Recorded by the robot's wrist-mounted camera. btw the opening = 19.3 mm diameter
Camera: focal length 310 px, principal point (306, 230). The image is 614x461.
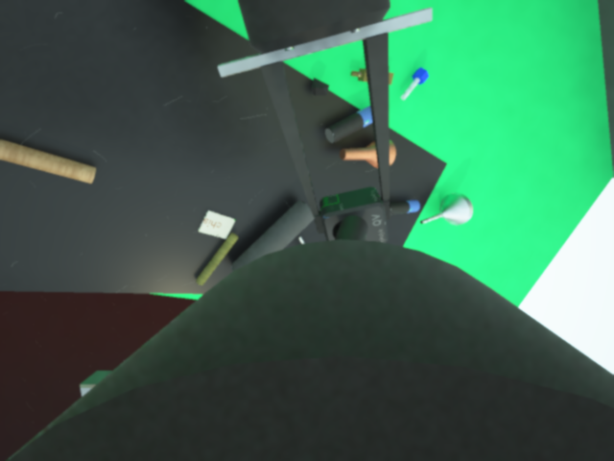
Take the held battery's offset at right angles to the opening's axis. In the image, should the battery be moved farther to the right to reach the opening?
No
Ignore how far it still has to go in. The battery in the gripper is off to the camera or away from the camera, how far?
To the camera, 4.6 mm.
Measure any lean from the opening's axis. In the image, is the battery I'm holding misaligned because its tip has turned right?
Yes
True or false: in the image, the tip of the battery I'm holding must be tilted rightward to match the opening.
False
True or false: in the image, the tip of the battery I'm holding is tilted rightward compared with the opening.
True
